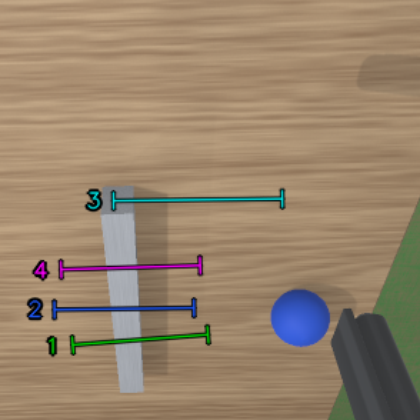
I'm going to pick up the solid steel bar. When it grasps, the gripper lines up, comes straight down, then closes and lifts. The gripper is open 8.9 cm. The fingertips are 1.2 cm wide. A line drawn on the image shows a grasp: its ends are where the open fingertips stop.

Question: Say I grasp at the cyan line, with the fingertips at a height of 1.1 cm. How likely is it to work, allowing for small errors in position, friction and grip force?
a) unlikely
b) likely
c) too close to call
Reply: a
